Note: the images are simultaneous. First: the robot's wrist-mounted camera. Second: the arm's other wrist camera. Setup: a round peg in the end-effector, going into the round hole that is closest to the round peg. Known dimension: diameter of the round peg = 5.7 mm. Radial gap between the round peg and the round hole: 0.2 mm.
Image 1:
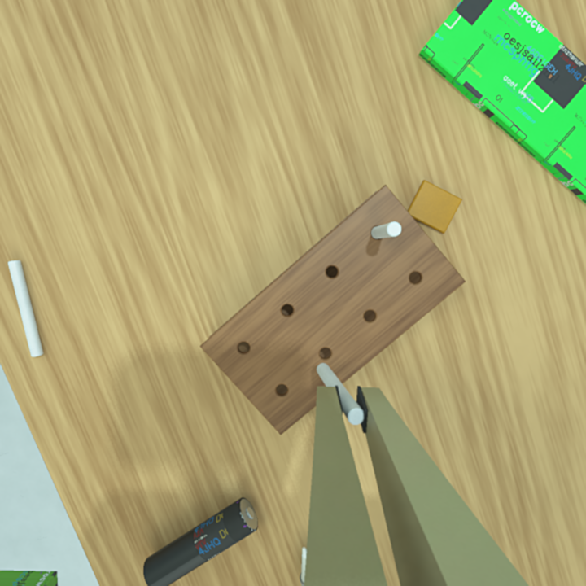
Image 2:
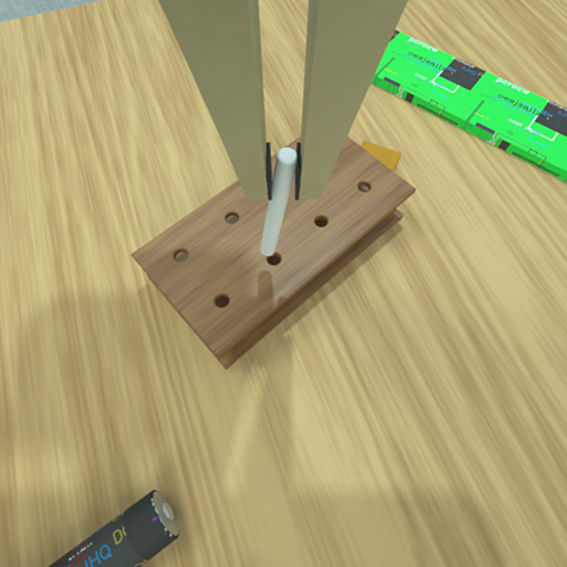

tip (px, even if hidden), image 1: (322, 368)
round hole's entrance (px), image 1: (325, 353)
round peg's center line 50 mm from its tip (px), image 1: (354, 414)
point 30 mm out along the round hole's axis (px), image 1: (331, 372)
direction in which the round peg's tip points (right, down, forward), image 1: [-0.14, -0.11, 0.98]
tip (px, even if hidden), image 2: (267, 250)
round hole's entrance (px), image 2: (273, 258)
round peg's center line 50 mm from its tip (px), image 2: (286, 160)
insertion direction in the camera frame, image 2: [0.00, 0.41, 0.91]
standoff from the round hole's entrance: 13.6 mm
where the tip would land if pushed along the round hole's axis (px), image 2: (268, 265)
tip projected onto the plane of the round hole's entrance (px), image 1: (320, 360)
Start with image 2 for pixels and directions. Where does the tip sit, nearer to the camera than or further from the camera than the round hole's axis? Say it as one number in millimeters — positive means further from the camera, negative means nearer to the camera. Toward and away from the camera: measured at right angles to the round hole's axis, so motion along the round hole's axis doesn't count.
-3.4
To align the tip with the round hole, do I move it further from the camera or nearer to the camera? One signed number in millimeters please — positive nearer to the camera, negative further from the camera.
-3.4
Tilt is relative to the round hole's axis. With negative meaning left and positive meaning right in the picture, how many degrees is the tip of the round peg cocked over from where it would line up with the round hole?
-8°
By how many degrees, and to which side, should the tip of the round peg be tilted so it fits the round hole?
8° to the right
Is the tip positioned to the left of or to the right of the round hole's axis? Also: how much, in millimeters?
left, 2.4 mm
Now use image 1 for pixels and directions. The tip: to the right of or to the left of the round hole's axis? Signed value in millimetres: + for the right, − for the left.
-3.1
